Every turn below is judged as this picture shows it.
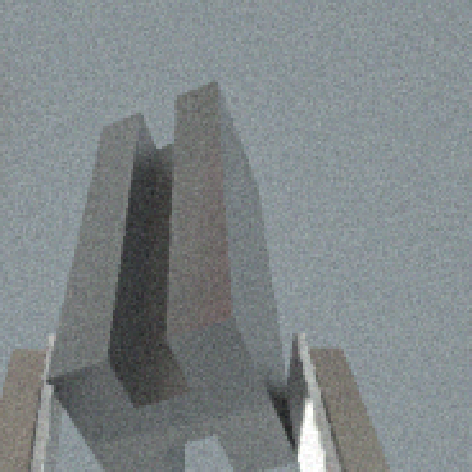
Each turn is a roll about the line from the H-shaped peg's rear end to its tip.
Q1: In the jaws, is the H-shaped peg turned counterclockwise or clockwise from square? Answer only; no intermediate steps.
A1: counterclockwise
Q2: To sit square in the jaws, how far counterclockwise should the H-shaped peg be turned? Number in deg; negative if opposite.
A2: -24
